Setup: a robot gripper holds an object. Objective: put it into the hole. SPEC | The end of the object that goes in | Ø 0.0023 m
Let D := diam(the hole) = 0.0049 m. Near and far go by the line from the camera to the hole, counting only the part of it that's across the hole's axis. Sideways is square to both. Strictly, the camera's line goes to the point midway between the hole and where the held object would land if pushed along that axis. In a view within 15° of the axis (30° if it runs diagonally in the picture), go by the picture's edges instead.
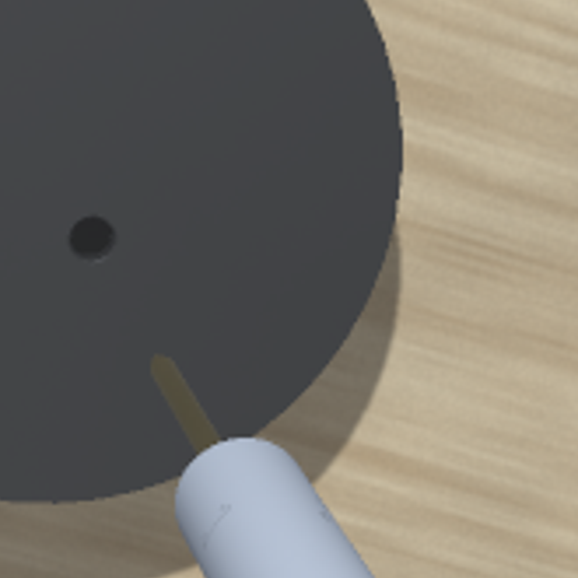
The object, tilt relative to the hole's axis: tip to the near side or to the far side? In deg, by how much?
near side, 1°
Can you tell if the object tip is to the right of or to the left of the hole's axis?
right
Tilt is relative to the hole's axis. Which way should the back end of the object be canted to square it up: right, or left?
It should be canted left.
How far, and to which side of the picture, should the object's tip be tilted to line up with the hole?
2° to the right
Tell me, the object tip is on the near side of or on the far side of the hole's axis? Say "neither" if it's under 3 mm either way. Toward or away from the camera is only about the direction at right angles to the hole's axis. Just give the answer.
neither
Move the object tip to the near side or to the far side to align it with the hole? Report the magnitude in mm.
far side, 2.1 mm
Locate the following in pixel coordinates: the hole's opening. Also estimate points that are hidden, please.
[92, 239]
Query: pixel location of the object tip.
[155, 356]
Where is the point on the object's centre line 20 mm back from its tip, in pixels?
[200, 433]
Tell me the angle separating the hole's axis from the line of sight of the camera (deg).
17°
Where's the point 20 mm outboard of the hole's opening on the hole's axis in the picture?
[115, 291]
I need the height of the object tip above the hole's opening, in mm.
48.0 mm
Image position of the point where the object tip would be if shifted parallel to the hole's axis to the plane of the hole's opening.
[93, 220]
